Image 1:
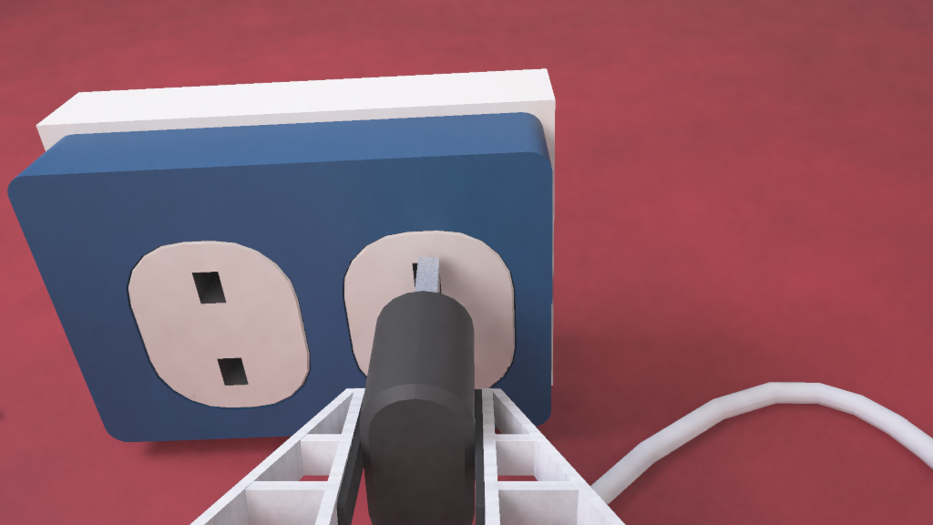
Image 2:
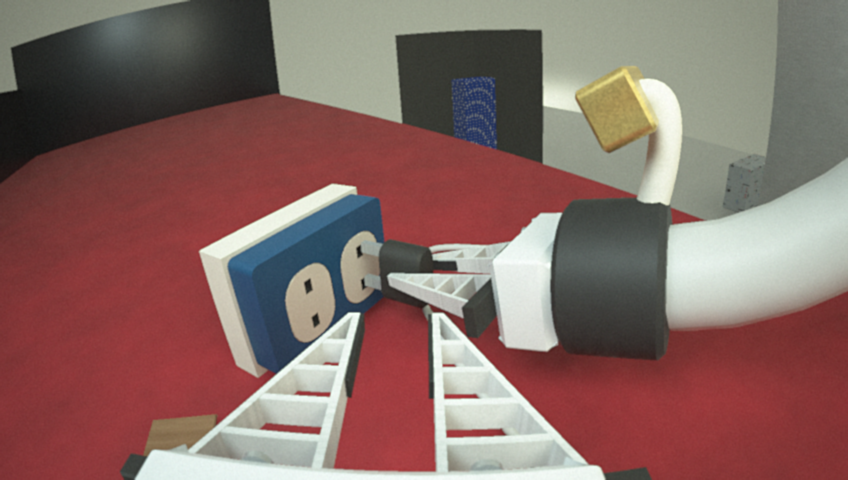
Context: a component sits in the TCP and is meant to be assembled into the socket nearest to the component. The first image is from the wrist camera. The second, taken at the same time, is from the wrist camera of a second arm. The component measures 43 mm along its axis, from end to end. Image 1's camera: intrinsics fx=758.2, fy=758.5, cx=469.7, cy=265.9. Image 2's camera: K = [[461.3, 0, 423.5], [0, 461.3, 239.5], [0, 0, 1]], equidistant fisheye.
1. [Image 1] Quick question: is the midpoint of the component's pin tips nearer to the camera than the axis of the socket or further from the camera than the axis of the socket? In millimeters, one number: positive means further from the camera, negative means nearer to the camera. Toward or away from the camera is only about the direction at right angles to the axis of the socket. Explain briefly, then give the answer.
Image 1: tip at [430, 315], socket at [431, 322]
Image 2: tip at [364, 262], socket at [361, 267]
Let g be the gap along the axis, d the offset away from image 1's camera, and s the offset to the right in image 1
s ≈ -0.2 mm
In image 1 it looks -1.5 mm out along the axis: 0.59 g + 0.8 d = -1.5
In image 2 it looks -3.2 mm across the axis (down is positive): 0.89 d - 0.46 s = -3.2
Solving: g = 2.5 mm, d = -3.7 mm
Answer: -3.7
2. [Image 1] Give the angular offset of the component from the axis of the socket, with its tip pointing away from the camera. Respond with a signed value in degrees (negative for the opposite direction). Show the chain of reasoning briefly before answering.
If it were straight, the component would be seen about 36° from end-on
It's seen about 36° from end-on
Its rear end leans 36 - 36 = 0°
Answer: 0
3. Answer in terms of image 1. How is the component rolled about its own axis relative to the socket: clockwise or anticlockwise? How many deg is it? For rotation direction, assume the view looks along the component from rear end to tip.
3 degrees clockwise
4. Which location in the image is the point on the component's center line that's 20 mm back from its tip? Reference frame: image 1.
[426, 380]
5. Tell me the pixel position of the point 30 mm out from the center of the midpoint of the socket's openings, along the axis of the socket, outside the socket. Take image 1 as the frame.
[423, 424]
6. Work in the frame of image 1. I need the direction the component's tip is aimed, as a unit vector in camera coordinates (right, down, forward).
[0.00, -0.54, 0.84]
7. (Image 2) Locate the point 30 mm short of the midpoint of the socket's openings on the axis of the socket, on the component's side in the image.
[403, 278]
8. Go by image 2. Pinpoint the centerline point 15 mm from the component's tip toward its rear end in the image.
[384, 268]
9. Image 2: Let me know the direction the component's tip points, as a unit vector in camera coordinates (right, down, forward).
[-0.86, -0.18, 0.49]
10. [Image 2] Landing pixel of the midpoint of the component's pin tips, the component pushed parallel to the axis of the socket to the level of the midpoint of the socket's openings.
[361, 262]
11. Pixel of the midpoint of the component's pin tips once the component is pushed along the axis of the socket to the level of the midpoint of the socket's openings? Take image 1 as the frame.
[431, 308]
